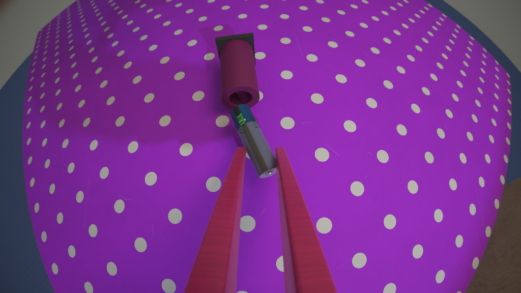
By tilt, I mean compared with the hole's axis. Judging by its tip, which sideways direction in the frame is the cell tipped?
Left
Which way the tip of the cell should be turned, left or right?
It should be turned to the right.
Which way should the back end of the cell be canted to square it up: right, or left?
It should be canted left.
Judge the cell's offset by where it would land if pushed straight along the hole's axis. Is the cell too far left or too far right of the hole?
left
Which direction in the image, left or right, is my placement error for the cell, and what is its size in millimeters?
Left, 1.5 mm
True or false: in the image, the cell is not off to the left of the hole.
False
